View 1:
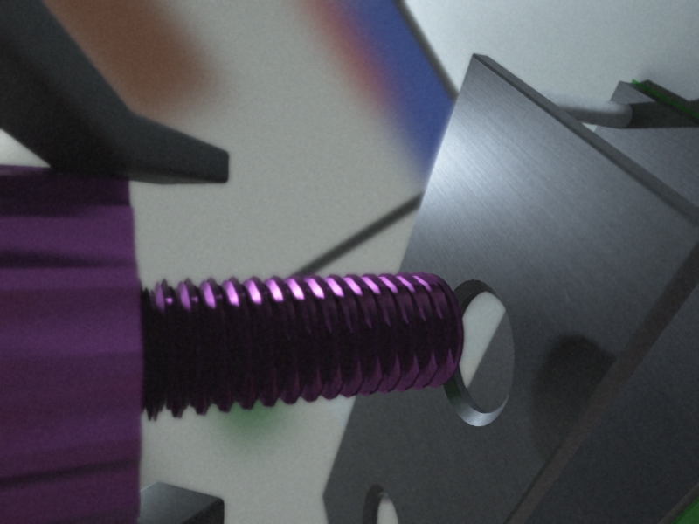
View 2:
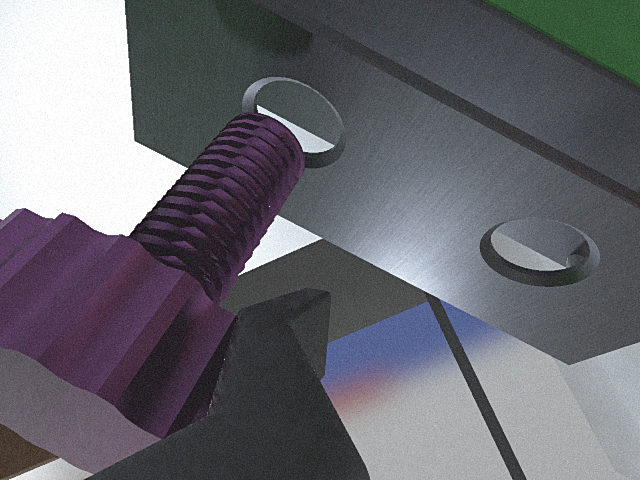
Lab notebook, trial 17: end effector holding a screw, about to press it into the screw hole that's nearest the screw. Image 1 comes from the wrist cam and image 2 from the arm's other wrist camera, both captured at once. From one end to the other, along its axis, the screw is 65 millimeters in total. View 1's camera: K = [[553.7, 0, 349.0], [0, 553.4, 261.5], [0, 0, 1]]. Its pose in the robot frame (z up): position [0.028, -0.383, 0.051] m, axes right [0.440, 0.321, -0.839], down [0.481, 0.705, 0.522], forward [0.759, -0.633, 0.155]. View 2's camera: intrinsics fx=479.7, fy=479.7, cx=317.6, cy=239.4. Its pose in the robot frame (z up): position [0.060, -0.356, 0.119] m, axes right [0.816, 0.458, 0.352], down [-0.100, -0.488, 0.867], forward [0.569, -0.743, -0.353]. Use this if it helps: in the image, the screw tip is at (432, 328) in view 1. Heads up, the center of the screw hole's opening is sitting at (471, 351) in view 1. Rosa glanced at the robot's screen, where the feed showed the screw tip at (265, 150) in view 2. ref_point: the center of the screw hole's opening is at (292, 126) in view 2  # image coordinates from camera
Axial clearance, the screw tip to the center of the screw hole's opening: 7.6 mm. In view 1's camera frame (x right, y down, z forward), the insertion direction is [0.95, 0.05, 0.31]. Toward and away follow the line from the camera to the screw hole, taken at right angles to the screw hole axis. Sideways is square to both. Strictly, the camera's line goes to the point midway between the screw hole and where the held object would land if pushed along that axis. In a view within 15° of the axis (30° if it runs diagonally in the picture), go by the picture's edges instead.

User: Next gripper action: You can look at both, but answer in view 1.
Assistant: Swing the screw's tail end 4° up in the image and 7° away from the camera, pivoting on its leading end. Shift the screw 3.9 mm down in the image. Then slide it straight in.
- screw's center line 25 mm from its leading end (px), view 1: (295, 338)
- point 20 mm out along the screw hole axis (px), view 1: (364, 351)
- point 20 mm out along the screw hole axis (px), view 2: (254, 189)
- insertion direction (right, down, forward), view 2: [0.36, -0.76, 0.53]
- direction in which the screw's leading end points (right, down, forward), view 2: [0.35, -0.68, 0.65]
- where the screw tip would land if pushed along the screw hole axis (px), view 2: (279, 128)
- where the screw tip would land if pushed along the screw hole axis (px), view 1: (471, 329)
